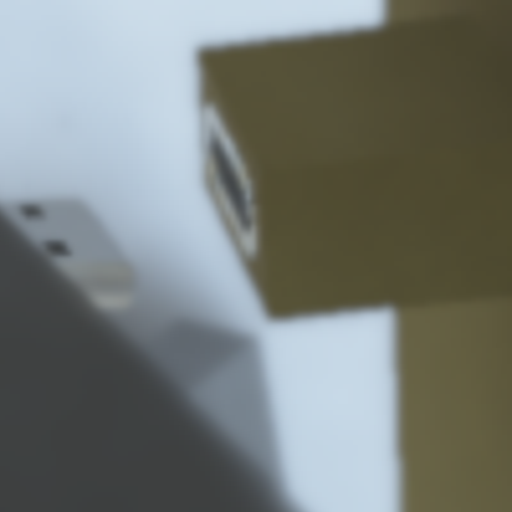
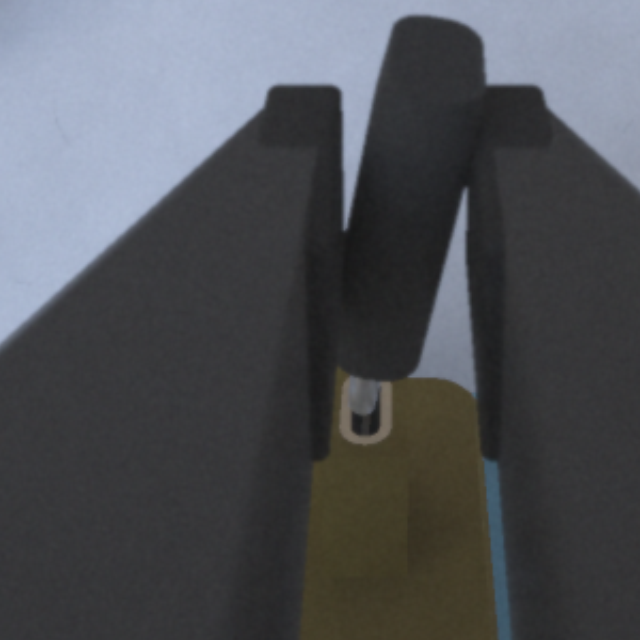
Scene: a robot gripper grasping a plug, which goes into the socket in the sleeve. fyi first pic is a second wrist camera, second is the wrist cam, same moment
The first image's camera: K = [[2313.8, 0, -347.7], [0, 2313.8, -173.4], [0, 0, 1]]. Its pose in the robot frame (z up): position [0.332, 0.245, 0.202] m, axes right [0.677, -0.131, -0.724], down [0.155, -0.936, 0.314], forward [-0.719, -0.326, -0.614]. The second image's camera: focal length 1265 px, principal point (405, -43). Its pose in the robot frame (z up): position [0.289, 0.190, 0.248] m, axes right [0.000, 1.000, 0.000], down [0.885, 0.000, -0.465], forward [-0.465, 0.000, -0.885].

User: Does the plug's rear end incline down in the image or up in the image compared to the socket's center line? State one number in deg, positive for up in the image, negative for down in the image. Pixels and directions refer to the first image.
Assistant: 4
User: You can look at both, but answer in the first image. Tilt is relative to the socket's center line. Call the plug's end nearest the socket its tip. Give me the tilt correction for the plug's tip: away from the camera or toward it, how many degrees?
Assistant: Toward the camera, 14°
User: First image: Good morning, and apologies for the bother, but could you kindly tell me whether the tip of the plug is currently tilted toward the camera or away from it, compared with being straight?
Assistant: Away
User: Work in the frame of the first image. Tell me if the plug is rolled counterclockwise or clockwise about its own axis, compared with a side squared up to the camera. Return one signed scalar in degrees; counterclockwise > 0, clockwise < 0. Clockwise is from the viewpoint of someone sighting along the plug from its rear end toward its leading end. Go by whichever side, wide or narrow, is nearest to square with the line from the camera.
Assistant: -30
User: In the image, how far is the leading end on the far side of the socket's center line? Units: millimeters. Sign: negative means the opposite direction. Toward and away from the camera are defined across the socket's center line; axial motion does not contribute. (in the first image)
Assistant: -4.6
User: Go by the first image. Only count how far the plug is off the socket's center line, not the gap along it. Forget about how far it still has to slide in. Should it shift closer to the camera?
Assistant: No
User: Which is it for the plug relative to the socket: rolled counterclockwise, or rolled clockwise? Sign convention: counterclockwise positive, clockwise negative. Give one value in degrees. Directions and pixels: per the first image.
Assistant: 0
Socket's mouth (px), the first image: (229, 178)
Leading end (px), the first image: (106, 250)
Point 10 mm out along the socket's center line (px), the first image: (33, 201)
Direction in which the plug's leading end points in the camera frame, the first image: [0.98, -0.01, 0.18]
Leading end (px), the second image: (362, 381)
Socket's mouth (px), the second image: (366, 407)
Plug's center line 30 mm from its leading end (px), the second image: (420, 130)
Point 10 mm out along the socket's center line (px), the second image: (365, 322)
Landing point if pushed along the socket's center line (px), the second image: (363, 444)
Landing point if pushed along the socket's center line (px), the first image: (256, 232)
